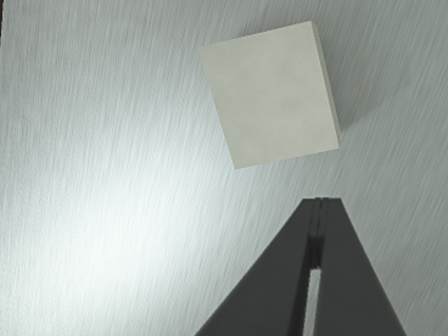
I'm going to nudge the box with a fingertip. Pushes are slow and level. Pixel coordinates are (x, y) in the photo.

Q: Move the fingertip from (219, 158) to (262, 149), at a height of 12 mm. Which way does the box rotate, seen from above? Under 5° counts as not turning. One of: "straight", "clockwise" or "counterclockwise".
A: counterclockwise
